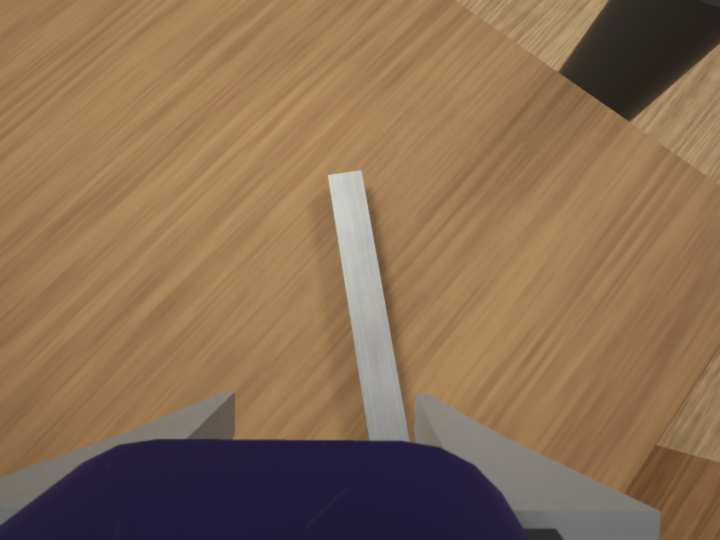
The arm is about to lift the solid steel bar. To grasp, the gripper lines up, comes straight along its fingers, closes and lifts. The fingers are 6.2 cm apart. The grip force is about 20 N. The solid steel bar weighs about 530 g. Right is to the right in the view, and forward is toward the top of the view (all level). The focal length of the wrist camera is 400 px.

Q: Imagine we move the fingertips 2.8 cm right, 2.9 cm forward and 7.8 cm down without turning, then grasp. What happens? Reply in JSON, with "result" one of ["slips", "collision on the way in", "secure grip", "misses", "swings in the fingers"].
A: {"result": "secure grip"}

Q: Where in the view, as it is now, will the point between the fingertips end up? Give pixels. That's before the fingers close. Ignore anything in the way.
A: (386, 340)
